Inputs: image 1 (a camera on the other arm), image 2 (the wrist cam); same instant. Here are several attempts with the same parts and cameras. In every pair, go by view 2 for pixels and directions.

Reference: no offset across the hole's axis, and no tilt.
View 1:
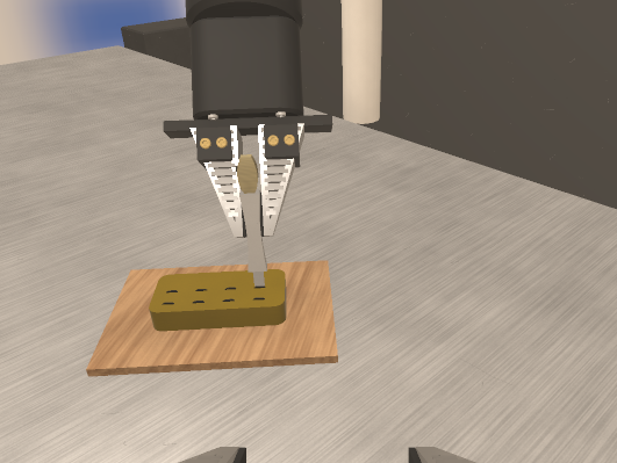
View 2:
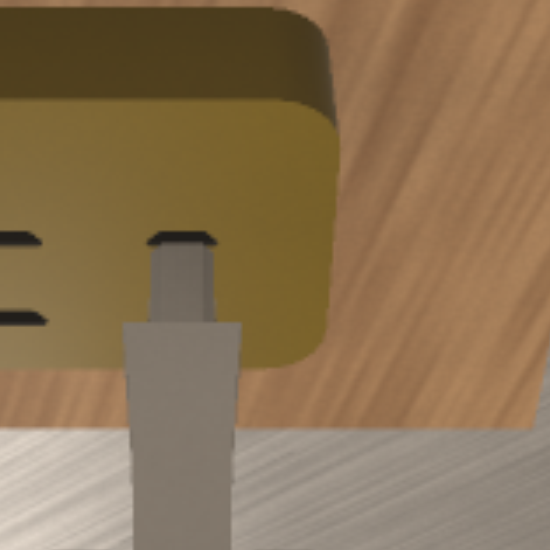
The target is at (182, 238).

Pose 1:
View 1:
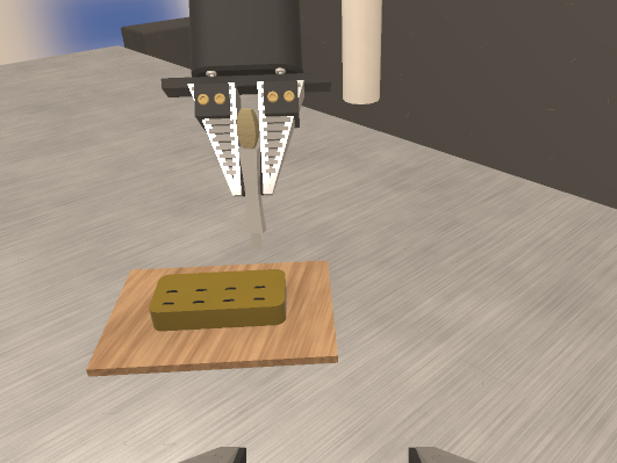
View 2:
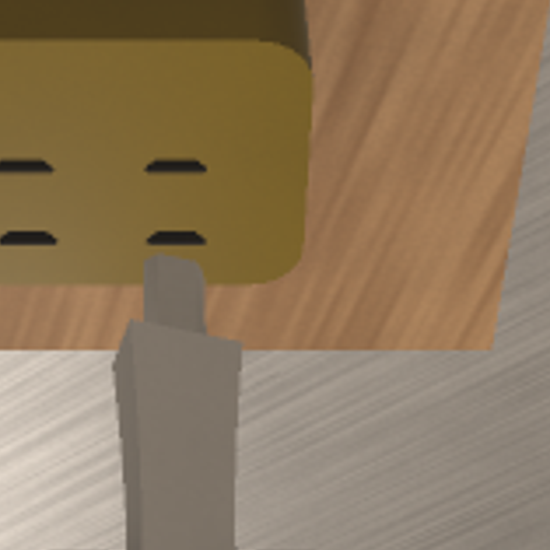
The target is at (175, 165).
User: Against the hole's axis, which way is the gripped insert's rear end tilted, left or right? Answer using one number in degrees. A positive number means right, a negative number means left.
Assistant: 1

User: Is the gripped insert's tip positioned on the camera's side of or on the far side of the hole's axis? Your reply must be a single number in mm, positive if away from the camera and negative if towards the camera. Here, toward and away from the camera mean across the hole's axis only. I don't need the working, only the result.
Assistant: -7

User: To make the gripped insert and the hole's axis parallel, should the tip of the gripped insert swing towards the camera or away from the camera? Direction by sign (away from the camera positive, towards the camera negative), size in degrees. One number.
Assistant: -3

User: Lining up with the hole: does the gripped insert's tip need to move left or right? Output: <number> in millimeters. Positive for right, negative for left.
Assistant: 0

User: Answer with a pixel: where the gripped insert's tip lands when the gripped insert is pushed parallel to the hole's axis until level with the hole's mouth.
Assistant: (176, 113)

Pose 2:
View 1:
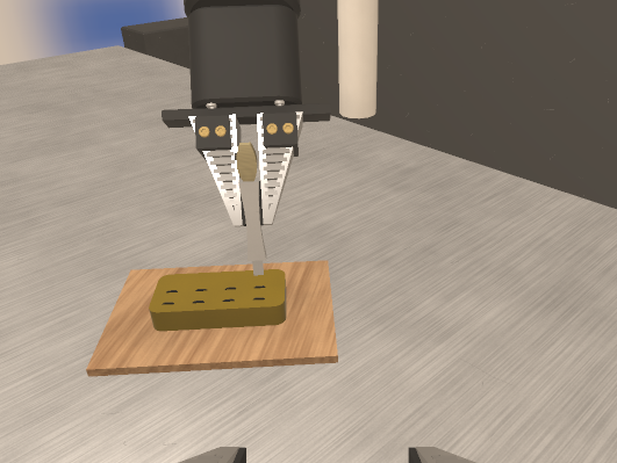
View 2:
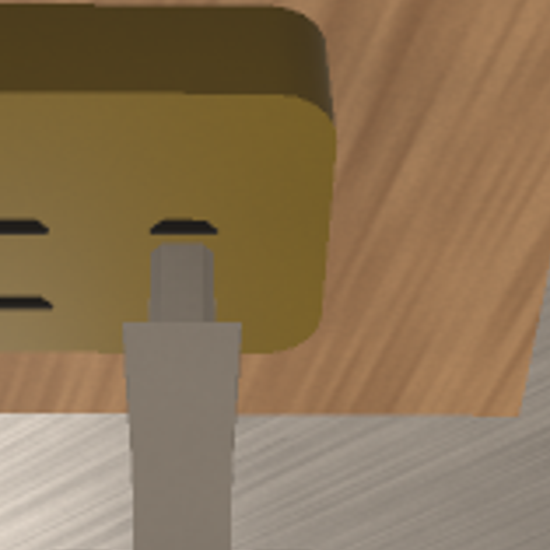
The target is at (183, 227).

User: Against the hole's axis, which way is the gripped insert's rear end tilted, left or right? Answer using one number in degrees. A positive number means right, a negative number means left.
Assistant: 0

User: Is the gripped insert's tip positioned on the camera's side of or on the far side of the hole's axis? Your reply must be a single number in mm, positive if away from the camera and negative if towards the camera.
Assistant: -3

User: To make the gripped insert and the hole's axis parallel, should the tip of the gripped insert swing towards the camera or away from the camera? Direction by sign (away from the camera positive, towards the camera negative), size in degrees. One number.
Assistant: 0

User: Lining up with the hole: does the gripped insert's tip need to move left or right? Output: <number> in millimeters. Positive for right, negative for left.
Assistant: 0

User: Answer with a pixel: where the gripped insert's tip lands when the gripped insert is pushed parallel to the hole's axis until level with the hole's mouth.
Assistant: (182, 201)

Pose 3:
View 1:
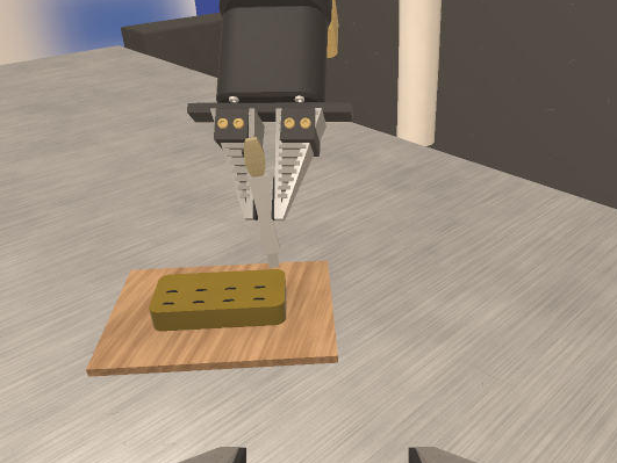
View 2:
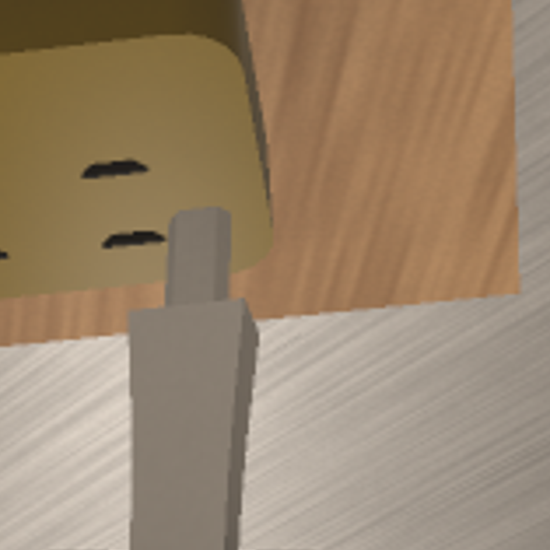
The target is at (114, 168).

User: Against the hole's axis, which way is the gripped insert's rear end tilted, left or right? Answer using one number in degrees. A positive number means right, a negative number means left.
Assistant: -3

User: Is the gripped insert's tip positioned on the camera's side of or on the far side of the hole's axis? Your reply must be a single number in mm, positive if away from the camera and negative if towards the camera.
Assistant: -6

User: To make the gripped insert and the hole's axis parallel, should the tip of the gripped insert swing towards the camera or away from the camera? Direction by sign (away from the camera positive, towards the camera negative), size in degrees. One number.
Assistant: 4

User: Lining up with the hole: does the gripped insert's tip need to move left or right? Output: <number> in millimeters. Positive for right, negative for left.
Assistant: -8

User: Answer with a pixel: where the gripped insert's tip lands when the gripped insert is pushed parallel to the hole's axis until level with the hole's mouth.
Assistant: (196, 128)

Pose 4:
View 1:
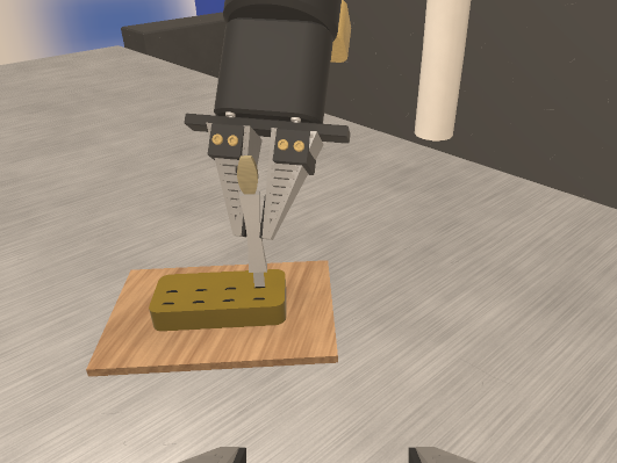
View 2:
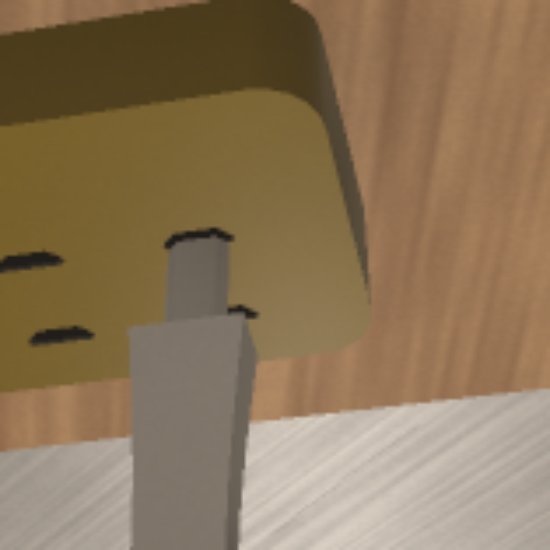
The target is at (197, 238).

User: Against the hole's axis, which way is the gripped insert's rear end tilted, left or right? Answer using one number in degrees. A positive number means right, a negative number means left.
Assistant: 0

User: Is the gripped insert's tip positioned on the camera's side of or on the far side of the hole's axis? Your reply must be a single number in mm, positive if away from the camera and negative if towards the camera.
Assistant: 0

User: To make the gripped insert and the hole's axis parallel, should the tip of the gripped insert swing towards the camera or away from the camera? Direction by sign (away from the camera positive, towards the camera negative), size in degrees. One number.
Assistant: 0

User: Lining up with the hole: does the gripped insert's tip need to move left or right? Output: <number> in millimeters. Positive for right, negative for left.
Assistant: 0

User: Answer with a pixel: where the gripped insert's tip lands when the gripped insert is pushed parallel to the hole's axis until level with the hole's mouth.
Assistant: (197, 238)

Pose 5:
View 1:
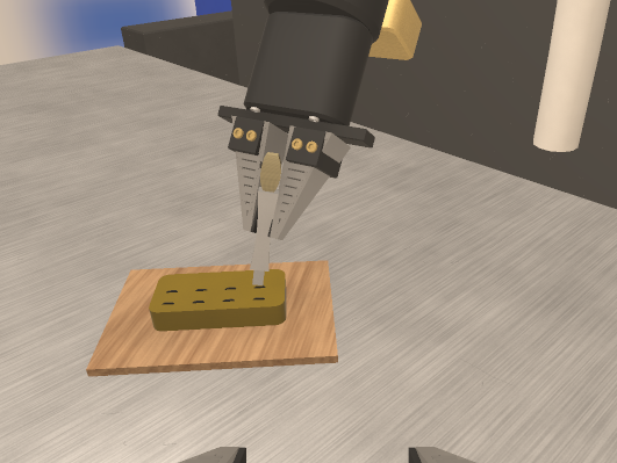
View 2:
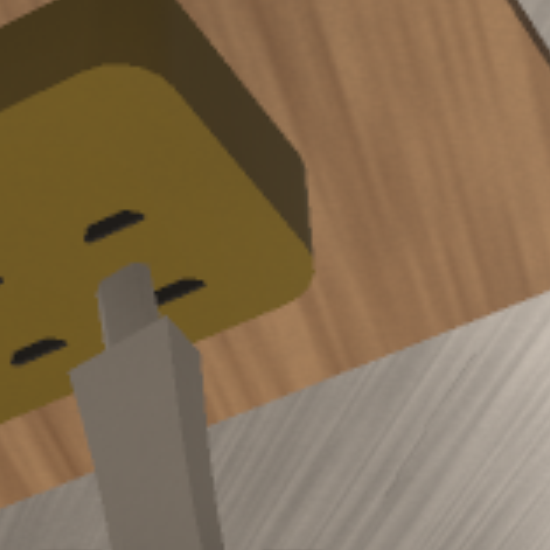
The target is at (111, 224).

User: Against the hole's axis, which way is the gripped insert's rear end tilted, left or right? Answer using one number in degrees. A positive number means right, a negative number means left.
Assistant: 8

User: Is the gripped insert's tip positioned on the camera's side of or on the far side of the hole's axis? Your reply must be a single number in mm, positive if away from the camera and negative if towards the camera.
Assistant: 3

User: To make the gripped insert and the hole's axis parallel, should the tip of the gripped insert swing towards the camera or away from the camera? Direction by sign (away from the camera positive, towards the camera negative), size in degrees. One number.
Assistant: -6

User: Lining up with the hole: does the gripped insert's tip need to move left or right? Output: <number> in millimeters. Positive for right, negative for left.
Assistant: -1

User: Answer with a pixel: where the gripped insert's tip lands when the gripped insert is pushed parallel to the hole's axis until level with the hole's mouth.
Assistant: (120, 245)
